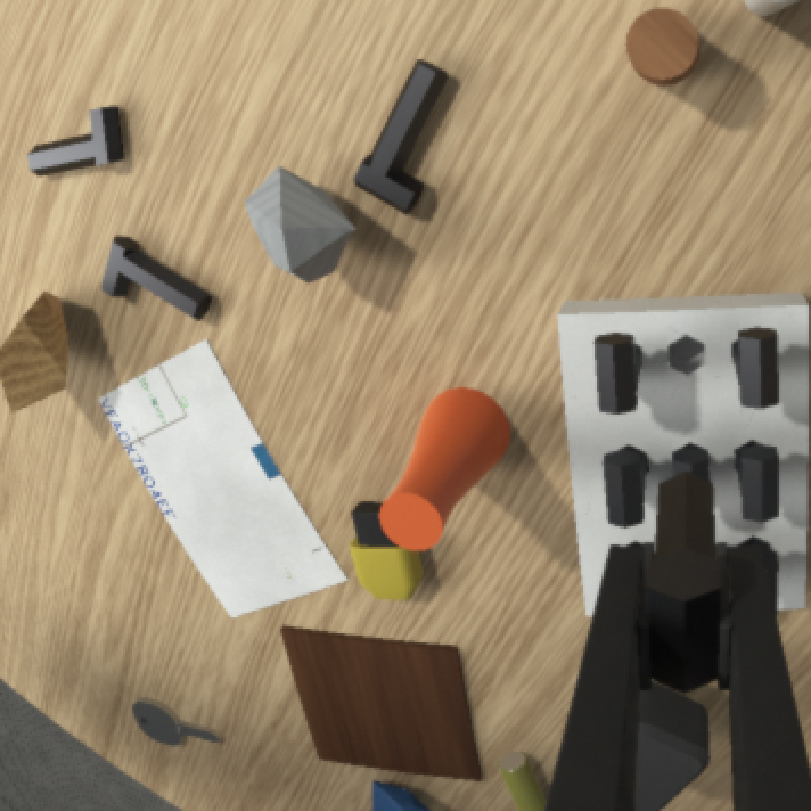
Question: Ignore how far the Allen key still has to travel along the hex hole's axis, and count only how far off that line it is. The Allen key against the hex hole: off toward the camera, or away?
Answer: toward the camera
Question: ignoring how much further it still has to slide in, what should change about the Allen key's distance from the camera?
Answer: make it farther
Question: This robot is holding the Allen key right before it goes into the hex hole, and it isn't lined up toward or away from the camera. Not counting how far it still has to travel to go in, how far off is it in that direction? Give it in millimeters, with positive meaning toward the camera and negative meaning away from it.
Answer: +3.0 mm
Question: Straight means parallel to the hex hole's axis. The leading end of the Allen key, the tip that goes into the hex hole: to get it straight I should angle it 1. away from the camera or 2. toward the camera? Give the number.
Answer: 1
